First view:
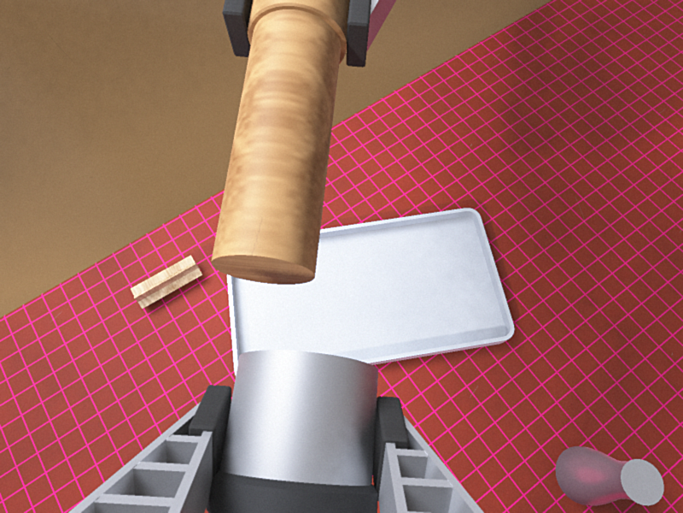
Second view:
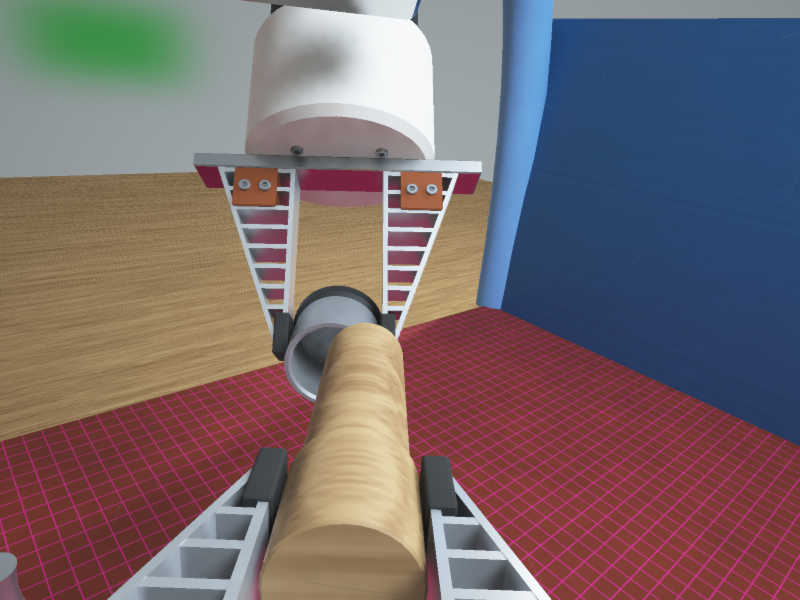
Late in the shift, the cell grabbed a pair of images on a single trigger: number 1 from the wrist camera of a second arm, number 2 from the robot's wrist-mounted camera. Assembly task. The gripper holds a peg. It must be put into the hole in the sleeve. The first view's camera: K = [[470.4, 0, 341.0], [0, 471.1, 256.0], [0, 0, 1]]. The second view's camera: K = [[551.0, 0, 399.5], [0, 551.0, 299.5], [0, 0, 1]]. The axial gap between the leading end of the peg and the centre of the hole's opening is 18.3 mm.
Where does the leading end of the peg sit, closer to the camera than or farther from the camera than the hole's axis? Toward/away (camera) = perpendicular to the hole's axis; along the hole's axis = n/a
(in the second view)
closer

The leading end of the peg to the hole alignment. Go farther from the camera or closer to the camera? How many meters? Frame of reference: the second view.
farther, 0.0149 m

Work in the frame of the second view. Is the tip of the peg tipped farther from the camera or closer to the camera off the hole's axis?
farther

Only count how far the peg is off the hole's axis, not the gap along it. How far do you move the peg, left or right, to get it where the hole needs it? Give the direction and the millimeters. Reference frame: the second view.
11.0 mm left

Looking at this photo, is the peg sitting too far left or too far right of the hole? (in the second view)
It's sitting too far right.

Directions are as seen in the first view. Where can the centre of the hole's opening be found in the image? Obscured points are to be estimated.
[309, 365]

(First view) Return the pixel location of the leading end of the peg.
[263, 271]

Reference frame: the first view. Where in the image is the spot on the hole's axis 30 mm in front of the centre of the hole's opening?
[321, 253]

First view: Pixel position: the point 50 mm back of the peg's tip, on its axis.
[290, 90]

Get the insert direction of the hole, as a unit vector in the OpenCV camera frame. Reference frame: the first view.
[-0.09, 0.92, -0.38]

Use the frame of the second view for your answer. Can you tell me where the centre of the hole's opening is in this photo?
[331, 365]

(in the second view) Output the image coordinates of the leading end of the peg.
[365, 358]

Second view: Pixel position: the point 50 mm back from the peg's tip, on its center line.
[357, 443]

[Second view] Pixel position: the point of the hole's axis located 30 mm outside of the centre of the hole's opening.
[322, 413]

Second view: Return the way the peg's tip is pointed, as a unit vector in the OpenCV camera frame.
[-0.02, -0.30, 0.95]

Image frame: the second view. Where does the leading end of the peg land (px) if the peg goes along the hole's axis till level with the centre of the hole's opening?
[367, 333]

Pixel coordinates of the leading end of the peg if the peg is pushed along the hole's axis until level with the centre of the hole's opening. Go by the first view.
[251, 349]
